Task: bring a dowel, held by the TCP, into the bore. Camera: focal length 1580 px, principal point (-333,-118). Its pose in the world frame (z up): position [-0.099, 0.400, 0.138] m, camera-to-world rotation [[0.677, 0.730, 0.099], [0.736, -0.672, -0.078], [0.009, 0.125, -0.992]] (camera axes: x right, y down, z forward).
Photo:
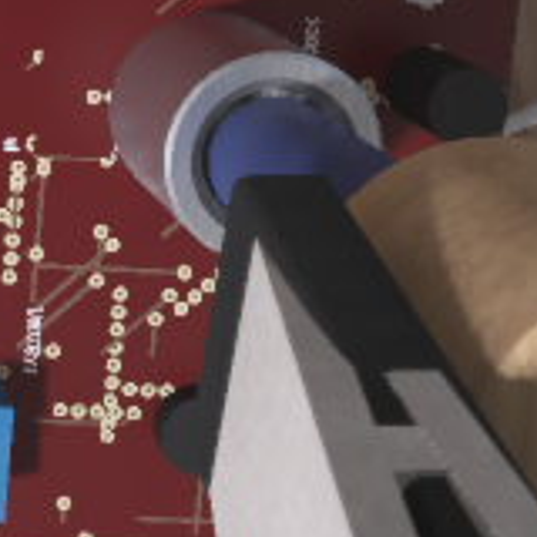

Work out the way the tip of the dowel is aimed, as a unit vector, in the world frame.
[0.00, 0.00, -1.00]
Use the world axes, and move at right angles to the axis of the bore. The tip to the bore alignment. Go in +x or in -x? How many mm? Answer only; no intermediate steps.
0 mm
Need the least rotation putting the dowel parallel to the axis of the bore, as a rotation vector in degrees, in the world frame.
[0, 0, 0]
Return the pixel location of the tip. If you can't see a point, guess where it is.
(274,160)
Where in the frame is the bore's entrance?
(275,160)
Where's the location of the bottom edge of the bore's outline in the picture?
(272,227)
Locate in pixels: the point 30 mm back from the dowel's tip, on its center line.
(472,312)
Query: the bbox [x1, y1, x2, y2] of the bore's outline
[206, 93, 344, 227]
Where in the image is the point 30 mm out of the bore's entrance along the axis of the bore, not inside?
(473,312)
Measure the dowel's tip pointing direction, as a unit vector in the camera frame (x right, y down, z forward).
[-0.01, -0.13, 0.99]
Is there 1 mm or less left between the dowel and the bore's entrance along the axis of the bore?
yes
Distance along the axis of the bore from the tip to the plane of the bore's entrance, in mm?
0 mm
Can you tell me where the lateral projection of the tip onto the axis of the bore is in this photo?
(276,161)
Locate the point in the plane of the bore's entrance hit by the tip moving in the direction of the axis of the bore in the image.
(273,159)
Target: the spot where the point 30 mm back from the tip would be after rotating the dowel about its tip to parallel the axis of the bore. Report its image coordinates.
(472,312)
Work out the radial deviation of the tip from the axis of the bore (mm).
0 mm
